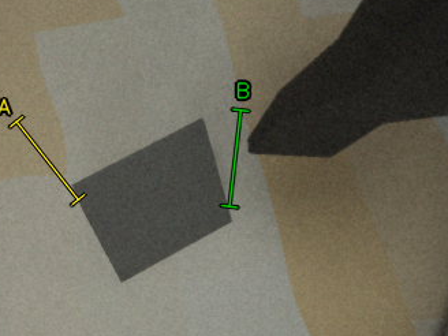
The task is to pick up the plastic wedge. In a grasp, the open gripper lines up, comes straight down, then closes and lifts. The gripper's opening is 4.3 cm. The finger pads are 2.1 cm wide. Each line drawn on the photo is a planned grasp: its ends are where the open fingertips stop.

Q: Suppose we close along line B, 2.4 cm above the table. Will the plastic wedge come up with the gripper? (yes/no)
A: no
